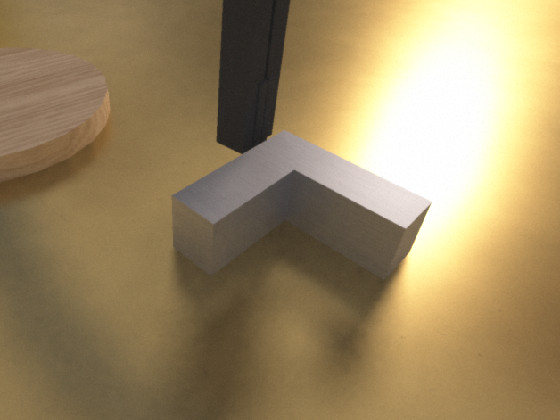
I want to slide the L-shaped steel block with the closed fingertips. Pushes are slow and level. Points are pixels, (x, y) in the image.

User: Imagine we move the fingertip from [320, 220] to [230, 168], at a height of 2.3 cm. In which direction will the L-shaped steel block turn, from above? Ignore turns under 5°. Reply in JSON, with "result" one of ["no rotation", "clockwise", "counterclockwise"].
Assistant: {"result": "clockwise"}
